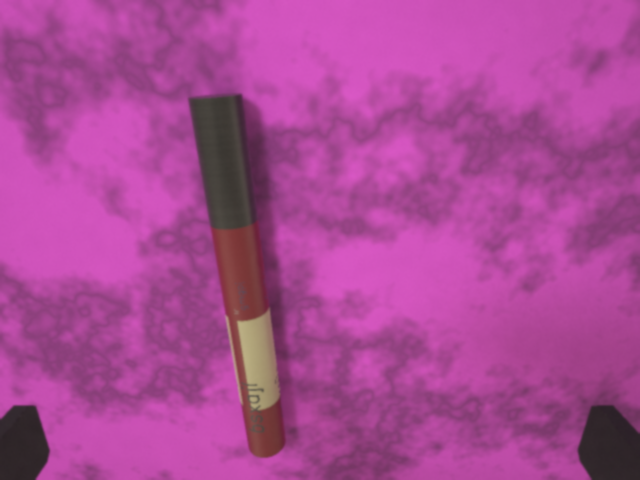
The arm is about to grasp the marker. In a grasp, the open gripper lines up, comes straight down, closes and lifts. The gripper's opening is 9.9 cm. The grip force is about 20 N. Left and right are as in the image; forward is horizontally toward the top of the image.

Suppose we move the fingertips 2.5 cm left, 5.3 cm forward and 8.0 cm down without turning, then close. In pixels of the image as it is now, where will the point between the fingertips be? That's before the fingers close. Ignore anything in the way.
(232, 92)

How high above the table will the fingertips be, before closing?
0.5 cm

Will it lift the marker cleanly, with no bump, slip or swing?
Yes

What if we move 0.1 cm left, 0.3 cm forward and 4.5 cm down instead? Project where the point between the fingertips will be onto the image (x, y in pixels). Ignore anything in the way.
(312, 292)

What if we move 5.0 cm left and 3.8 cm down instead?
(127, 317)

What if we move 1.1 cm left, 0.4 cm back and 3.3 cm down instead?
(274, 339)

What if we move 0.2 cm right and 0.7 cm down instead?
(325, 402)

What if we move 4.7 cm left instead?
(59, 430)

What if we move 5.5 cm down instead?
(315, 285)
